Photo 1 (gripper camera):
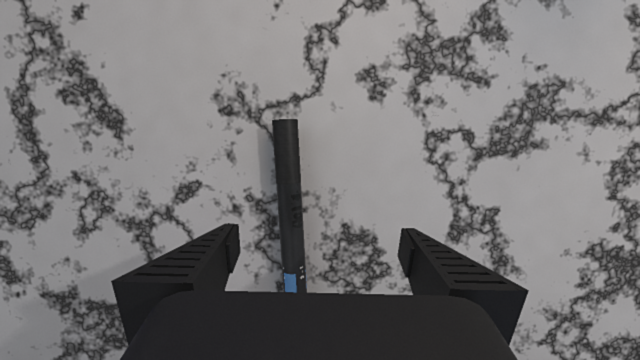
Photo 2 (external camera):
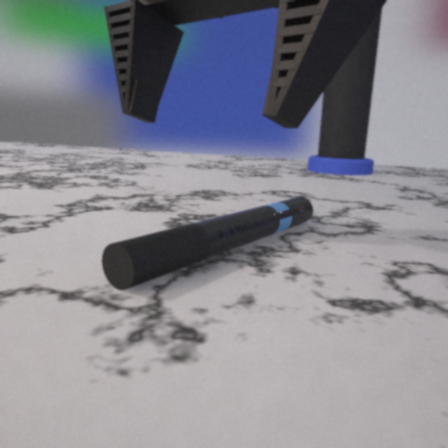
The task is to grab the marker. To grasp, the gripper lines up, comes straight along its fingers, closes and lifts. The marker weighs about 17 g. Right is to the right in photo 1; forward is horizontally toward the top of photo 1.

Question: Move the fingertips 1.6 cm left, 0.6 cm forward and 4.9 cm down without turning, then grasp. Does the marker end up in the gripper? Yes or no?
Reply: Yes

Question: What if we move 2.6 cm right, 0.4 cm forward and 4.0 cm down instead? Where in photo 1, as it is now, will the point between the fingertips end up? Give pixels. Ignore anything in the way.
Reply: (360, 214)

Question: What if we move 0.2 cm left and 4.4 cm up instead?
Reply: (316, 278)

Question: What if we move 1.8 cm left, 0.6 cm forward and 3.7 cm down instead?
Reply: (290, 211)

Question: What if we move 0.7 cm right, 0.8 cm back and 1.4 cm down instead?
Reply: (332, 246)

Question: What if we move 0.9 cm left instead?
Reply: (302, 240)

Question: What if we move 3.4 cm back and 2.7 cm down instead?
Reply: (319, 280)
